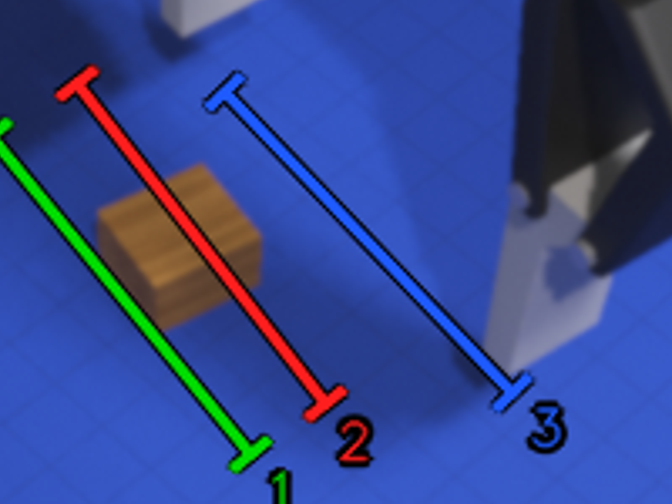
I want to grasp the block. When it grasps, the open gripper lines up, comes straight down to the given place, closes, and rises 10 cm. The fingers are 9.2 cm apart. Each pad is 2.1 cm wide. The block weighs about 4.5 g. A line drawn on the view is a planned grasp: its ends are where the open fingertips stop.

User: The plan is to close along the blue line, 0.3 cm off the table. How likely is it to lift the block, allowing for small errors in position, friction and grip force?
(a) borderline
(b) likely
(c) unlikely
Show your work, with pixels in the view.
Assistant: Open fingertips: [224, 92] and [512, 392]
Way in: clear.
Between the pads: nothing. They close 1.0 cm to the side of it.
Answer: c
